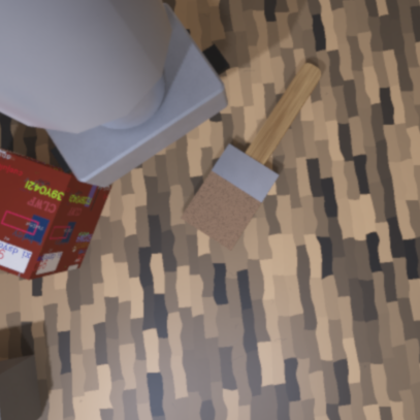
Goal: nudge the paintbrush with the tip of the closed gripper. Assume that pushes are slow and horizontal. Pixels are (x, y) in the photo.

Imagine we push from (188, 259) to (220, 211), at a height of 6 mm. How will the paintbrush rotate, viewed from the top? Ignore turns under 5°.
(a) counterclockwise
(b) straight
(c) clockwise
b
